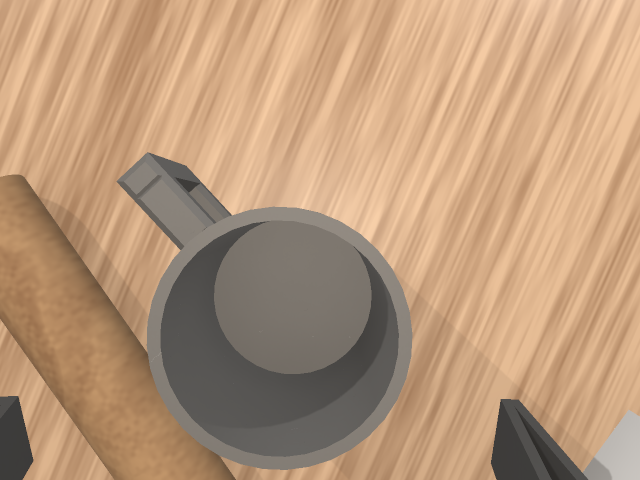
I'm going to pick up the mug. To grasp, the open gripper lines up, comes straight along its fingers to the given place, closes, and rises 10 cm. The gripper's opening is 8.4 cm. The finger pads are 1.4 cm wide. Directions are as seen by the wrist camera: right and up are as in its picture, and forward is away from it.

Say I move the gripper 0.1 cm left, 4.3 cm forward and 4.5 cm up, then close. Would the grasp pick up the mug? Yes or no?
No
